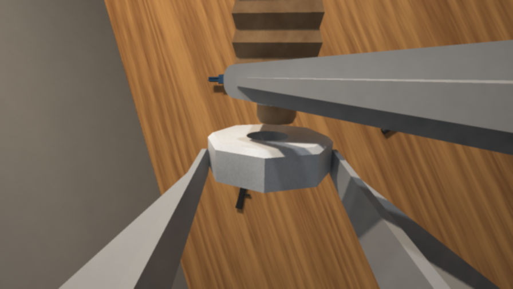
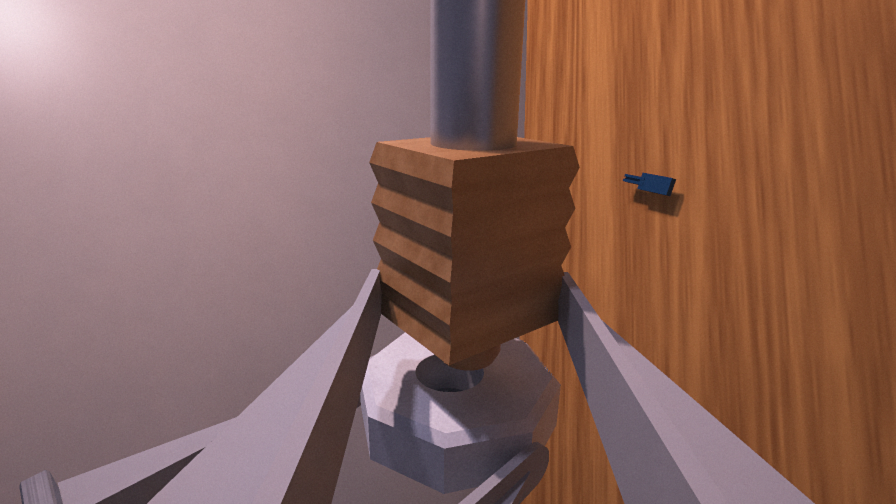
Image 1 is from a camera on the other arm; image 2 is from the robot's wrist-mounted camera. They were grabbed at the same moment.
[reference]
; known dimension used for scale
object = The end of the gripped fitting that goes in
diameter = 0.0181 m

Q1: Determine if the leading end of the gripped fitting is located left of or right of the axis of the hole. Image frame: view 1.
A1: right
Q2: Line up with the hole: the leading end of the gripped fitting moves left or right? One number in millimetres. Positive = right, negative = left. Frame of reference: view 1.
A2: -3.6
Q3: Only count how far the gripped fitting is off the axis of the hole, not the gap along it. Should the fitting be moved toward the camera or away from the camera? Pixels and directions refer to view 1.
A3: toward the camera
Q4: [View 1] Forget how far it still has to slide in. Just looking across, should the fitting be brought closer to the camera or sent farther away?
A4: closer
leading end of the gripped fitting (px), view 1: [276, 121]
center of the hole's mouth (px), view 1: [267, 135]
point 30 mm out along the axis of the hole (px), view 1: [269, 66]
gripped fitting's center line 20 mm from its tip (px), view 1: [277, 76]
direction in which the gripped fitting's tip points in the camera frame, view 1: [-0.01, 0.97, 0.26]
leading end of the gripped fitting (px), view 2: [467, 354]
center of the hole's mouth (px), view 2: [449, 371]
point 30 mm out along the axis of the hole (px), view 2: [451, 273]
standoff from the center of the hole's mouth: 5.9 mm
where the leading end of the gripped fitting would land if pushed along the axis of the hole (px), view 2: [466, 372]
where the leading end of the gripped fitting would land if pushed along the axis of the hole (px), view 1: [275, 134]
